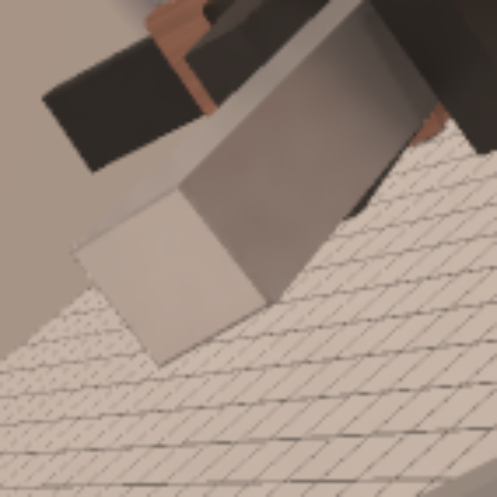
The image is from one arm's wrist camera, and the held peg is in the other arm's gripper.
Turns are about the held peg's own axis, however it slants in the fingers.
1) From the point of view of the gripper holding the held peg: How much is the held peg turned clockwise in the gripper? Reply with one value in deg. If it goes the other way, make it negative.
5
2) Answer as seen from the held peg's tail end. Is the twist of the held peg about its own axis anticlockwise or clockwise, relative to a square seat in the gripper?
Clockwise
